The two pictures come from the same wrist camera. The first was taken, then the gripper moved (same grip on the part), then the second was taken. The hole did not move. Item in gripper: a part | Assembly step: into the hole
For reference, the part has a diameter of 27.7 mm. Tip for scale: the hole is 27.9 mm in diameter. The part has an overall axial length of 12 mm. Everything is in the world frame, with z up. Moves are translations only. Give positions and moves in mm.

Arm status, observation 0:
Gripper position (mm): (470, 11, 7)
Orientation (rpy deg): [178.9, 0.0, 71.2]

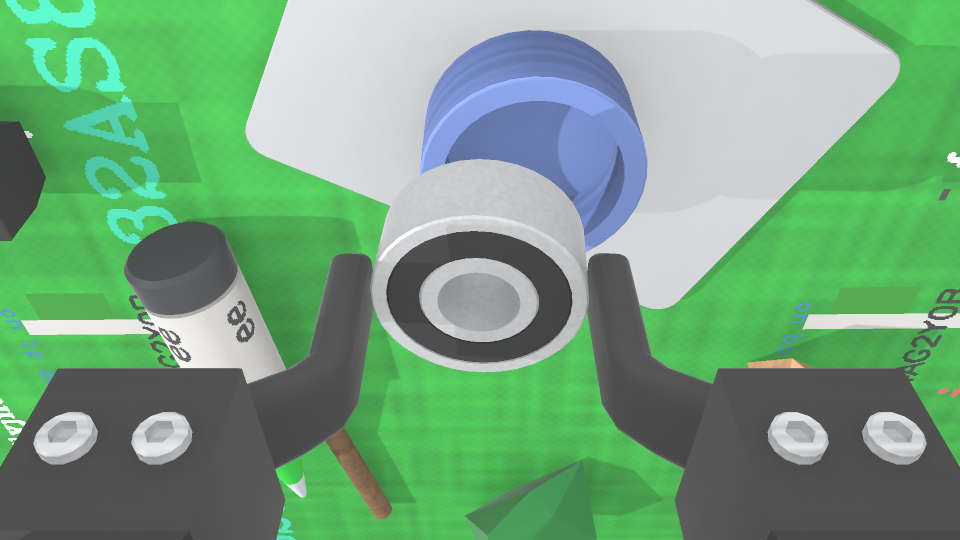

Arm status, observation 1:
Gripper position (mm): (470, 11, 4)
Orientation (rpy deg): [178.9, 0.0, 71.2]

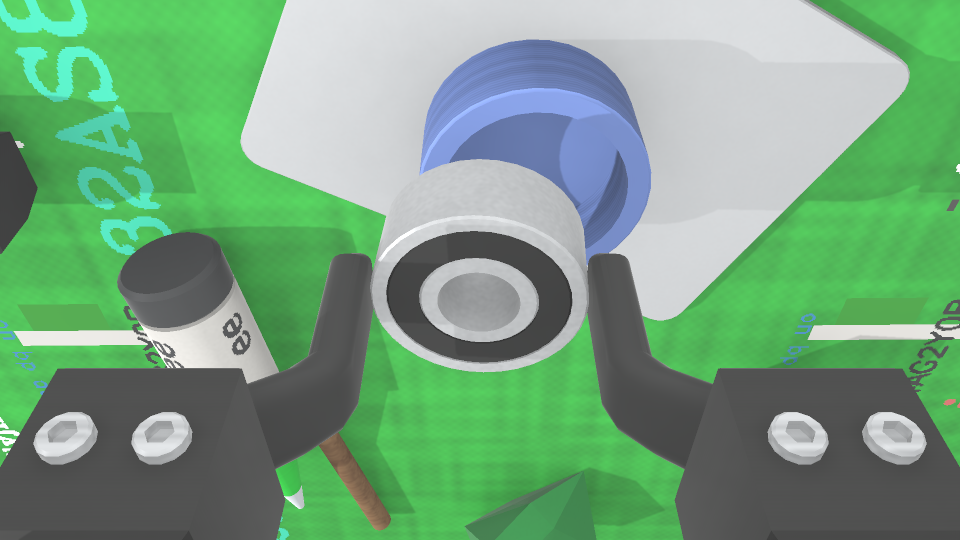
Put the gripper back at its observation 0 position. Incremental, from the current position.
(0, 0, 3)
